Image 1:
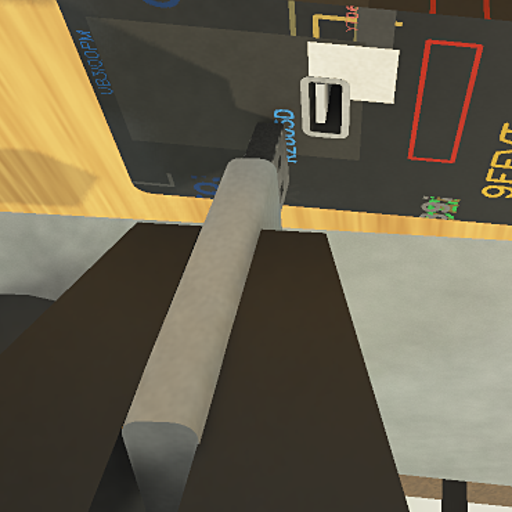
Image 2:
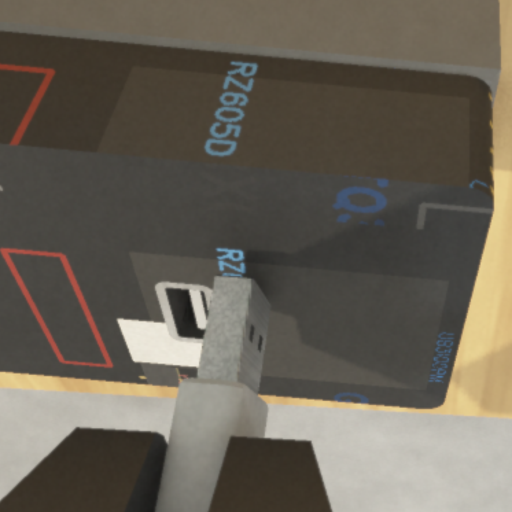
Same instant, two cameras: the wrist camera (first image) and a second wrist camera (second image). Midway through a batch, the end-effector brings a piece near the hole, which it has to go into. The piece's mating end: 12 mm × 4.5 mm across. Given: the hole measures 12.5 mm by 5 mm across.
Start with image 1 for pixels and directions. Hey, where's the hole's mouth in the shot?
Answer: (325, 109)
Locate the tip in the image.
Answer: (273, 152)
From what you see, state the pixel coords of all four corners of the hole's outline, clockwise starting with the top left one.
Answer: (308, 81), (342, 84), (341, 134), (310, 131)
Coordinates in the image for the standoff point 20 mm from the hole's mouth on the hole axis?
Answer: (304, 230)
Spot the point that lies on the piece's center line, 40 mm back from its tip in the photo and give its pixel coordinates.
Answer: (198, 391)
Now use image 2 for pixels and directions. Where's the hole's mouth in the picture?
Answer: (190, 314)
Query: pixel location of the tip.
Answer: (244, 290)
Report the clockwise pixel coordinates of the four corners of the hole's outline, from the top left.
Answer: (164, 286), (204, 290), (214, 340), (178, 336)
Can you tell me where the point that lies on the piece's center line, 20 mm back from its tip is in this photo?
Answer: (215, 466)
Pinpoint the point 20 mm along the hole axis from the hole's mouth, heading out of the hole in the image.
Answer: (150, 465)
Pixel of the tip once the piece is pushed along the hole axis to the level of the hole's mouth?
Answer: (247, 276)
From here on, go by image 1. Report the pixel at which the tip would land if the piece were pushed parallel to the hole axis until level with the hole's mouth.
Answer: (275, 142)
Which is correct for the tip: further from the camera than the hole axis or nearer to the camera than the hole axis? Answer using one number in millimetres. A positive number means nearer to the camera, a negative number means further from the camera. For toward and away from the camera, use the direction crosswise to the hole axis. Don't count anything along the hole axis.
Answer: -11.3
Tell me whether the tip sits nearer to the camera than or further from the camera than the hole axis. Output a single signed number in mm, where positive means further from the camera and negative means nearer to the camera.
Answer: 11.3
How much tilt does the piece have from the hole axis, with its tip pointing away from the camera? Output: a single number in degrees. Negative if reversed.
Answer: 17
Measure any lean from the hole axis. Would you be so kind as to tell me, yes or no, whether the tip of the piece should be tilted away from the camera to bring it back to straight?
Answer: No
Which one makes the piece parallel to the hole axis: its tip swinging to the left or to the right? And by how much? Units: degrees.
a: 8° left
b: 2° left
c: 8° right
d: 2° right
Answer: b
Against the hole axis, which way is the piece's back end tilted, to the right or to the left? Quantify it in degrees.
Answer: Left, 2°
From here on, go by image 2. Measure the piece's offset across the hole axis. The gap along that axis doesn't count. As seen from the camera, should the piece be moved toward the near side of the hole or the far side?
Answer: far
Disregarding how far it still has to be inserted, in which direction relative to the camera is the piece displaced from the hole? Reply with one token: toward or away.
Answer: toward
